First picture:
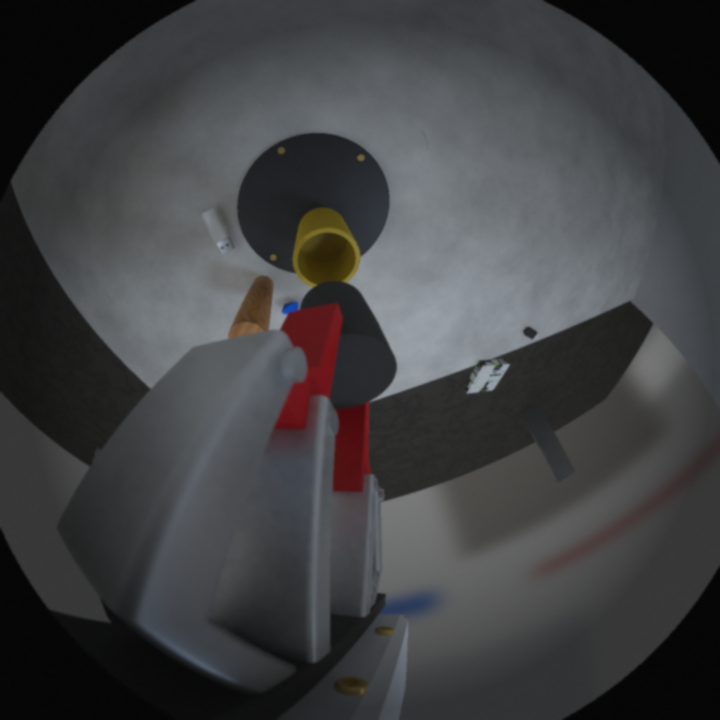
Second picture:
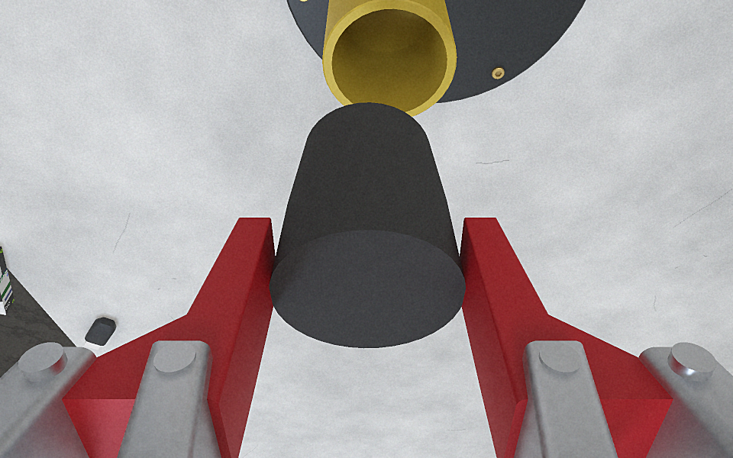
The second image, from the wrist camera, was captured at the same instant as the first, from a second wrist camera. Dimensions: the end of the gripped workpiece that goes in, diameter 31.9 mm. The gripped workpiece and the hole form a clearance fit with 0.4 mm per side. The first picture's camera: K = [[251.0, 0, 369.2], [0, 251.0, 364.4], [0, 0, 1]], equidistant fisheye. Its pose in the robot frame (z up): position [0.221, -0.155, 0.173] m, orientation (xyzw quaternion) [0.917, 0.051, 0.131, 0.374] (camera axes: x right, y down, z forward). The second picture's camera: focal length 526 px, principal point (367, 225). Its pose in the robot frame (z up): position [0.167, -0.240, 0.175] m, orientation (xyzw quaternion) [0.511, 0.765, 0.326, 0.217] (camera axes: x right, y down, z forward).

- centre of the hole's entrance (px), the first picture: (326, 260)
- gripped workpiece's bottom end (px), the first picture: (332, 310)
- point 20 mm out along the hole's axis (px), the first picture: (329, 274)
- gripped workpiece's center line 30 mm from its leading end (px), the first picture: (341, 358)
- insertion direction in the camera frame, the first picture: [-0.20, -0.70, 0.69]
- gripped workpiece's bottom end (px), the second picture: (367, 156)
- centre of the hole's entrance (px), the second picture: (389, 65)
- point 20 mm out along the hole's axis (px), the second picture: (391, 105)
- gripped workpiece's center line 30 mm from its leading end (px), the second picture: (367, 258)
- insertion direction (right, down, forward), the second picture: [0.00, -0.72, 0.69]
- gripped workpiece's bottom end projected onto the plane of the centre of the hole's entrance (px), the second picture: (367, 60)
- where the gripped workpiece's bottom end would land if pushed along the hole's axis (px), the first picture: (326, 270)

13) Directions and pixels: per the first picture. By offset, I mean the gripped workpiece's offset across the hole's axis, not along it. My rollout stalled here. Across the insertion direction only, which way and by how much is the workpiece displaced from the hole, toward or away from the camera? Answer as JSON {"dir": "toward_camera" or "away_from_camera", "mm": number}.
{"dir": "away_from_camera", "mm": 6}

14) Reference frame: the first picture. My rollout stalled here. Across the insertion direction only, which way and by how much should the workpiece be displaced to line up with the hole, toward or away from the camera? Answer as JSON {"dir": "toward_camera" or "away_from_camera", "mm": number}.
{"dir": "toward_camera", "mm": 6}
